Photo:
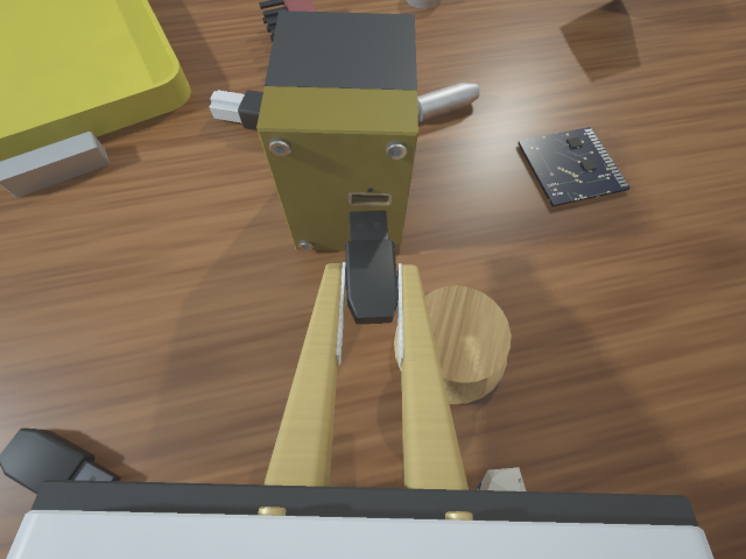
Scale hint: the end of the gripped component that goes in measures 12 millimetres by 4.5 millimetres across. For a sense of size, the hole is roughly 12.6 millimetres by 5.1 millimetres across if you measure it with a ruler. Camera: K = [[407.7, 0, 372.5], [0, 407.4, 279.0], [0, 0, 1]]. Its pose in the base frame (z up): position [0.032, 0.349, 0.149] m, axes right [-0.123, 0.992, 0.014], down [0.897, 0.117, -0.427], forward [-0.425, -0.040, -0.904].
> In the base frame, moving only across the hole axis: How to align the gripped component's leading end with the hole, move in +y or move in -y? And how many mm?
0.6 mm +y
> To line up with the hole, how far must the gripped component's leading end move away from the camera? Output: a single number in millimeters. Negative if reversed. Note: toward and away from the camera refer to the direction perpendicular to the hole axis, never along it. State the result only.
1.6
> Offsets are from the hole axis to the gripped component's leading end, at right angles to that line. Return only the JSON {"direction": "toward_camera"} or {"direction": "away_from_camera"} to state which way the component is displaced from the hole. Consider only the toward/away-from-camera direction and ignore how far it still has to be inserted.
{"direction": "toward_camera"}
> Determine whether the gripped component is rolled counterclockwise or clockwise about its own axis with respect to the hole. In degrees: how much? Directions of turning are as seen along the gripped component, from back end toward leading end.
0.0°
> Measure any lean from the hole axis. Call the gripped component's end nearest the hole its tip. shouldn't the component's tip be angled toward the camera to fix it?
yes
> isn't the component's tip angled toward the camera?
no
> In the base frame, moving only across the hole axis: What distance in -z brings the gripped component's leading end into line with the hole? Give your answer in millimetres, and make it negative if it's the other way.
1.6
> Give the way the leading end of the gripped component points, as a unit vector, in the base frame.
[-0.98, -0.18, -0.03]
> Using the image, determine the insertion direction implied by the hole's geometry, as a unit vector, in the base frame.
[-0.99, -0.10, 0.00]
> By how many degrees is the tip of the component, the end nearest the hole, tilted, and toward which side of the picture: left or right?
4.4° to the left
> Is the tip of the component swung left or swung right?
It's swung left.
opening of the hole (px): (370, 199)
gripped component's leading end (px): (367, 214)
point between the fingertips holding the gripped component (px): (372, 269)
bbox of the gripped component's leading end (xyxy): [348, 209, 386, 219]
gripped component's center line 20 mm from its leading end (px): (370, 268)
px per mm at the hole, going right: 3.0
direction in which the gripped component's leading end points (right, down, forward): [-0.06, -0.89, 0.46]
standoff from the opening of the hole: 7.2 mm
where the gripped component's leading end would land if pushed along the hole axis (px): (368, 196)
